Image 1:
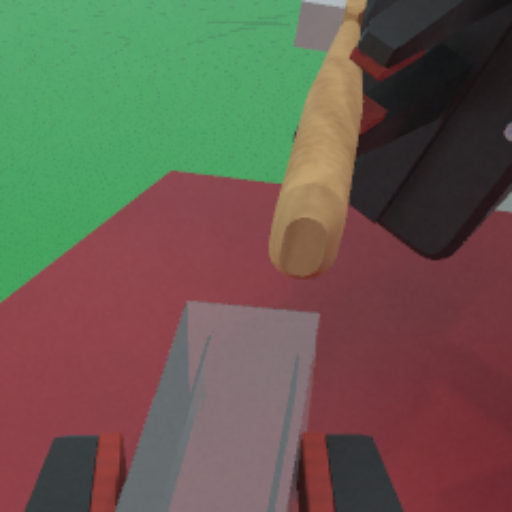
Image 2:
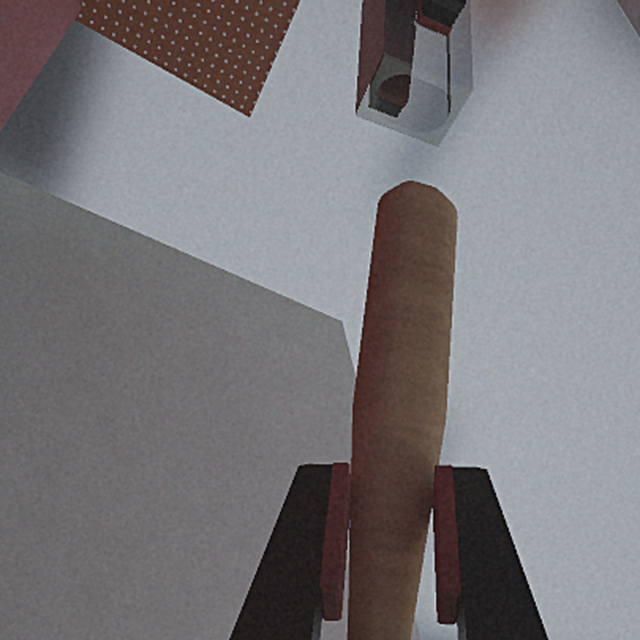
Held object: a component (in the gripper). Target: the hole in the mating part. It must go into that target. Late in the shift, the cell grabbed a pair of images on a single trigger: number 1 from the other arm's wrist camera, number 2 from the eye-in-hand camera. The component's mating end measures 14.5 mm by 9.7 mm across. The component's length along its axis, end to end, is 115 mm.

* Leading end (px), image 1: [303, 247]
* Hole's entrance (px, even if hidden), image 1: [250, 372]
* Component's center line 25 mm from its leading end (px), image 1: [320, 168]
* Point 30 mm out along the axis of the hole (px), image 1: [283, 233]
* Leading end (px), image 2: [419, 196]
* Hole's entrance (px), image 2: [412, 104]
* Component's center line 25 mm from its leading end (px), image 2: [408, 308]
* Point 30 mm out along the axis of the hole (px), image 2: [411, 221]
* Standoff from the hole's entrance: 2.7 cm
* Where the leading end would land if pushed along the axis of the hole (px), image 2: [419, 91]
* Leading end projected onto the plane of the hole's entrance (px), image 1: [276, 375]
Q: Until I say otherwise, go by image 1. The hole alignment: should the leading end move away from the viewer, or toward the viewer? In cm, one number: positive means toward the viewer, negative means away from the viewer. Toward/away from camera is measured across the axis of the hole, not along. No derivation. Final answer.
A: 0.0
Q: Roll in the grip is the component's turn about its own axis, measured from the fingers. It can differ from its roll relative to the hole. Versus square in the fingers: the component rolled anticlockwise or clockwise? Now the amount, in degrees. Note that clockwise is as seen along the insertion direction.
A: Clockwise, 17°
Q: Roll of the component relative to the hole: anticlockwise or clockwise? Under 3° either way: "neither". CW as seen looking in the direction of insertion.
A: Anticlockwise
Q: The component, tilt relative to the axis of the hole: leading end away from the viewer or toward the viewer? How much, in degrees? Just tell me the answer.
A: Toward, 4°
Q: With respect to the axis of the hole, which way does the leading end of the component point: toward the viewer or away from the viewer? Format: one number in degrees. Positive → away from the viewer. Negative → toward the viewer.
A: -4
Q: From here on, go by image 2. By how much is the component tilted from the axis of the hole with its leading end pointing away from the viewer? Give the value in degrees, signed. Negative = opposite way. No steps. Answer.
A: 2
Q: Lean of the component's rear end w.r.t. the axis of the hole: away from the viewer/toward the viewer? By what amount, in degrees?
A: Toward, 2°
